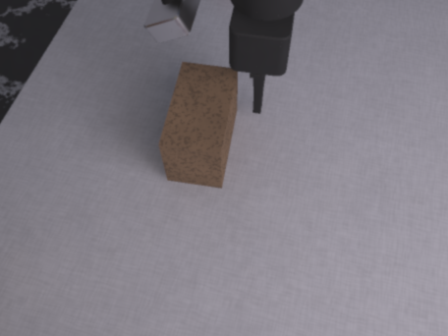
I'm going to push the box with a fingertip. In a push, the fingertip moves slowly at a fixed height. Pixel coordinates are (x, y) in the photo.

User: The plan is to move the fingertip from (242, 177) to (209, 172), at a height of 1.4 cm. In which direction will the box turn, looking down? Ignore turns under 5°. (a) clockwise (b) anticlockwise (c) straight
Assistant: a
